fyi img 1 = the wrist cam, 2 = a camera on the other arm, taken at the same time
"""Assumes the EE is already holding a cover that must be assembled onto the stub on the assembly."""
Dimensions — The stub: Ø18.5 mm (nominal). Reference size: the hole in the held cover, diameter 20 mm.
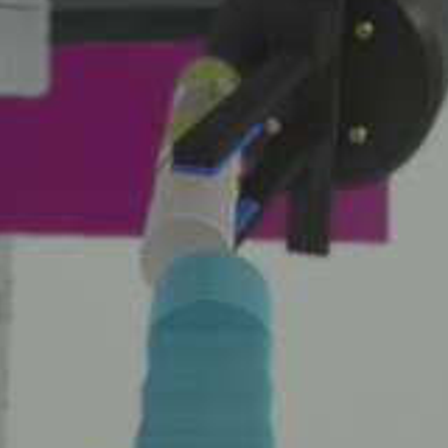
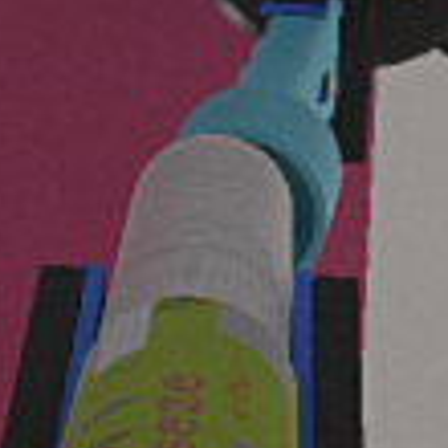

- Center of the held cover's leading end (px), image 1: [211, 301]
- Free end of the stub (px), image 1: [185, 260]
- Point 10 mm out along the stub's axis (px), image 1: [183, 281]
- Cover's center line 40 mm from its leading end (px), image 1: [205, 433]
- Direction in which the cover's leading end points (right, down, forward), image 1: [-0.05, -0.44, 0.90]
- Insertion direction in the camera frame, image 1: [-0.04, -0.32, 0.95]
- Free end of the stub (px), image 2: [211, 210]
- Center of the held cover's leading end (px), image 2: [235, 215]
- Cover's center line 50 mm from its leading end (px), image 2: [288, 97]
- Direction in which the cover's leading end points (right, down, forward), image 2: [-0.11, 0.12, -0.99]
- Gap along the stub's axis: 13.1 mm
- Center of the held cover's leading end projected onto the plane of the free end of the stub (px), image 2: [231, 258]
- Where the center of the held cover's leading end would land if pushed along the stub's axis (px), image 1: [214, 273]
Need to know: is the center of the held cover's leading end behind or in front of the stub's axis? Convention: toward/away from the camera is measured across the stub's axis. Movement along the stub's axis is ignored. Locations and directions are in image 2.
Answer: Behind
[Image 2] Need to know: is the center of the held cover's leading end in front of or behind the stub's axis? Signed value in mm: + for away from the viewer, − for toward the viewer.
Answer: 5.5
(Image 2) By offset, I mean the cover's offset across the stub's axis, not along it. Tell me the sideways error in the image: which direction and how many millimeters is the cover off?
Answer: Right, 2.9 mm
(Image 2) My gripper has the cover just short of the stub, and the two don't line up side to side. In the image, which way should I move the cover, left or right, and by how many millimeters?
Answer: Left, 2.9 mm
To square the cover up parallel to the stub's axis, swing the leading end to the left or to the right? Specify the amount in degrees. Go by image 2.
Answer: Right, 7.2°
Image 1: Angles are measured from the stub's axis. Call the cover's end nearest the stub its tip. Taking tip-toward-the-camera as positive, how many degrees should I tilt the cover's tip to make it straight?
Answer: -7.1 degrees
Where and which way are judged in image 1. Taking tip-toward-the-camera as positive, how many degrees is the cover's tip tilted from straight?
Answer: 7.1 degrees
